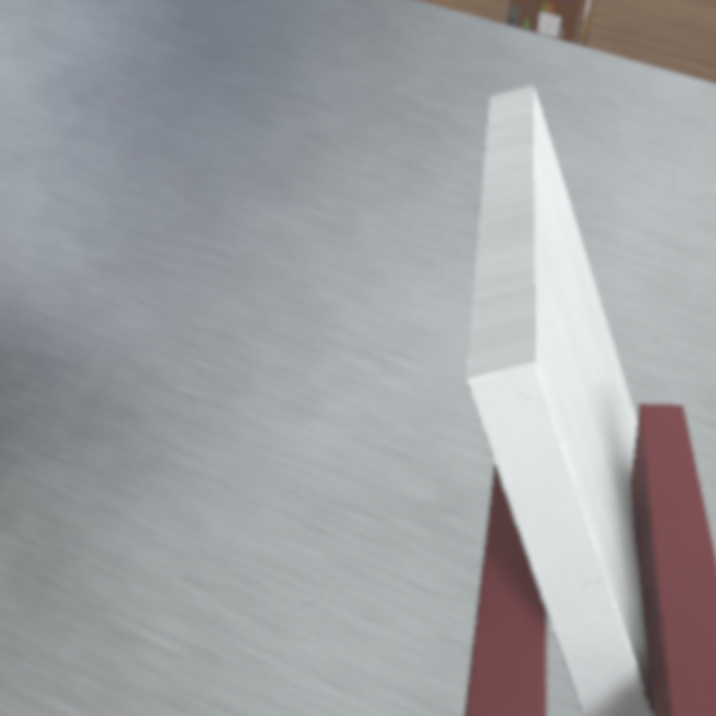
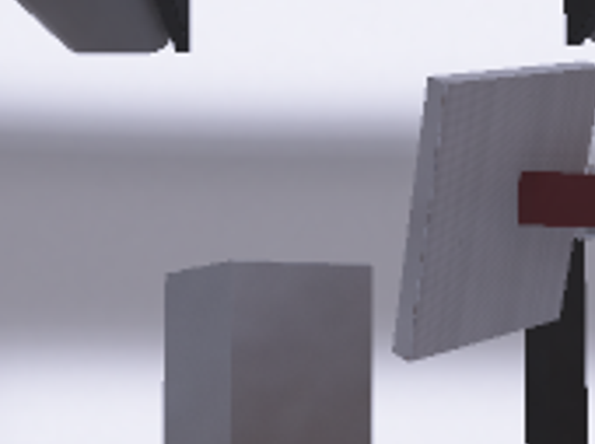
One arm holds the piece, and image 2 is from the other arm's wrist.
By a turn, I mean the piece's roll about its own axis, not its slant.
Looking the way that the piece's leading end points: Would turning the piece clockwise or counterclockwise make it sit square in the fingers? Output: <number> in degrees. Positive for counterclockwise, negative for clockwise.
-19

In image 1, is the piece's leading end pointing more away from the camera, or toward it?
away

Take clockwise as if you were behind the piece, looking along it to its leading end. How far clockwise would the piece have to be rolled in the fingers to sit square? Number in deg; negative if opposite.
19

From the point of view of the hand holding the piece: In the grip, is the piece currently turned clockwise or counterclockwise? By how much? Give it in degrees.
counterclockwise, 19°
